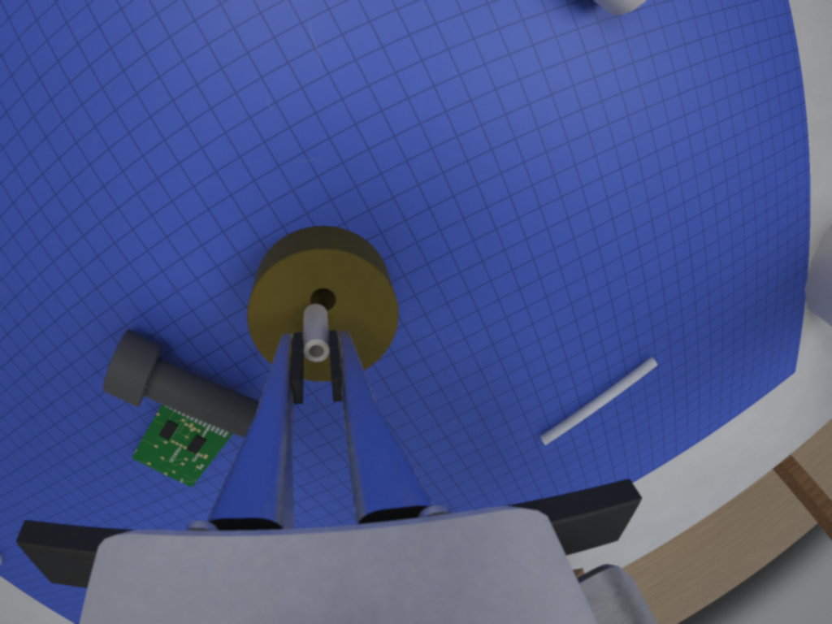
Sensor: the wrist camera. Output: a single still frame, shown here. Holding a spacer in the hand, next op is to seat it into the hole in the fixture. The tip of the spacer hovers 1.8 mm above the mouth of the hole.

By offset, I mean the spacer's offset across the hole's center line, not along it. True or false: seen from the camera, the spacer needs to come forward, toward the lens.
True

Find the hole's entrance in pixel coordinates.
(323, 300)

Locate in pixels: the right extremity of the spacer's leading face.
(327, 314)

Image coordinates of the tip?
(315, 314)

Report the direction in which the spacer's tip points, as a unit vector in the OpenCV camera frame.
[-0.20, -0.49, 0.85]

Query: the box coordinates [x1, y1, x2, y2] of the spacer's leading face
[303, 304, 327, 324]

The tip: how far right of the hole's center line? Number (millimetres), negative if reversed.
-2

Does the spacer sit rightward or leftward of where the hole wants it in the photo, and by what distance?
Leftward, 2 mm

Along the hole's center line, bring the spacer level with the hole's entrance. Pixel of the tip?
(315, 311)

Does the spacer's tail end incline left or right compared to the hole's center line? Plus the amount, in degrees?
Right, 1°

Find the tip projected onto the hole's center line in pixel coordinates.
(323, 302)

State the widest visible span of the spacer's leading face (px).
24 px

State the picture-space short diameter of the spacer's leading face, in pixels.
21 px
